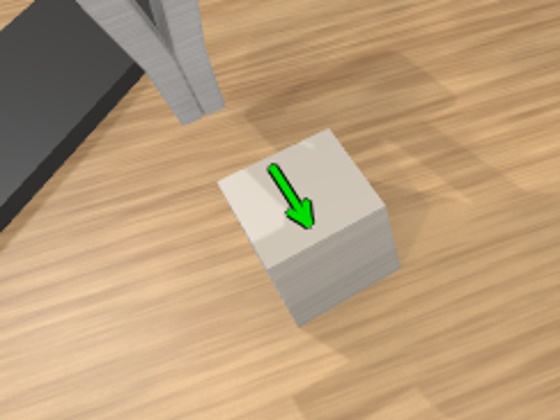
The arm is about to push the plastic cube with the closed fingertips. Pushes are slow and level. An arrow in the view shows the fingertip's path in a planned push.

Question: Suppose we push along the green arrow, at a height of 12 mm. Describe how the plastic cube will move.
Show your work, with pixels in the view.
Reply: The push goes from (272, 168) to (308, 223).
In the view, it goes mostly down.
The center of mass is at (313, 227). Projected to the push's height, it's at (318, 239).
The push's line passes through the center of mass.
Pushing down, through the center of mass, slides it with almost no turn.
Answer: It slides along with almost no turn.
